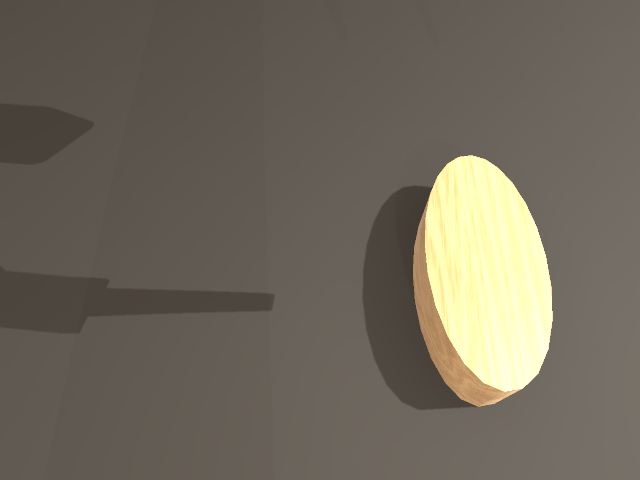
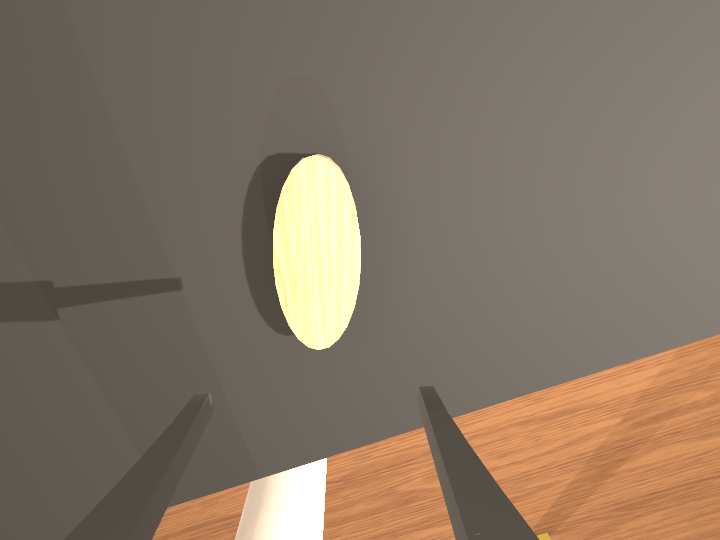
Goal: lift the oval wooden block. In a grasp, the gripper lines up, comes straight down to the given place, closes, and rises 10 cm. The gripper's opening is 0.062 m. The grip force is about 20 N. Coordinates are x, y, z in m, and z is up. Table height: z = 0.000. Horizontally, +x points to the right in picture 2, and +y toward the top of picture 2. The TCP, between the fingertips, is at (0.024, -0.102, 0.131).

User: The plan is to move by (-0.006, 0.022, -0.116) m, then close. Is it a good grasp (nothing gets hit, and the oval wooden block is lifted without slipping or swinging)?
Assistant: Yes

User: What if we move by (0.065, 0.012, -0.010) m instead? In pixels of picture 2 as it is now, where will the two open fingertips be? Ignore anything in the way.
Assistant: (421, 343) and (609, 338)

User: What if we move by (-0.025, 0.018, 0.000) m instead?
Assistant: (114, 349) and (336, 342)

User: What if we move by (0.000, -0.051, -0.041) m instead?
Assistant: (258, 433) and (394, 428)

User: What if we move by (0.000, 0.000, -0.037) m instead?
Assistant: (244, 338) and (400, 334)
